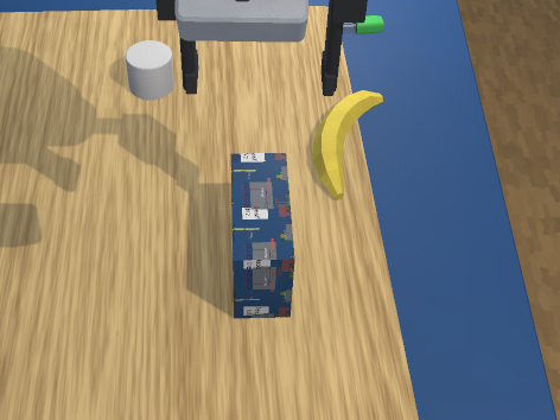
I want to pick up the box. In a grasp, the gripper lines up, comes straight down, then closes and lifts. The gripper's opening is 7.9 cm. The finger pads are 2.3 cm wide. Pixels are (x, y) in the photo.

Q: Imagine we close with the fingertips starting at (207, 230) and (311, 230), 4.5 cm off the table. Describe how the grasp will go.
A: It's held firmly, and lifts cleanly.
